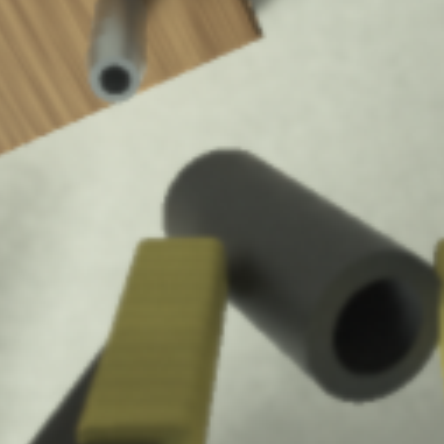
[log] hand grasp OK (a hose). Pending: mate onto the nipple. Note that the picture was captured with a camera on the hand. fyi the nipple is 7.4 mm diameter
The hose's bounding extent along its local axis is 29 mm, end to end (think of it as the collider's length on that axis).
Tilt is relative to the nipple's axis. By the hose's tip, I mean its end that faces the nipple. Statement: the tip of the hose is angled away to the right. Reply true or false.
false
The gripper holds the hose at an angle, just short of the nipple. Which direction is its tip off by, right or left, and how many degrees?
Left, 20 degrees
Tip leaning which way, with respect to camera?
Away from the camera.
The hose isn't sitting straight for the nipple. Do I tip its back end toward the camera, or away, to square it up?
Away
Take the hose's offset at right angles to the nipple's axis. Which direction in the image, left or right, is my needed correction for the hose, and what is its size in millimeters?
Left, 10.5 mm
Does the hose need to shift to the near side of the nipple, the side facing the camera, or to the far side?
near
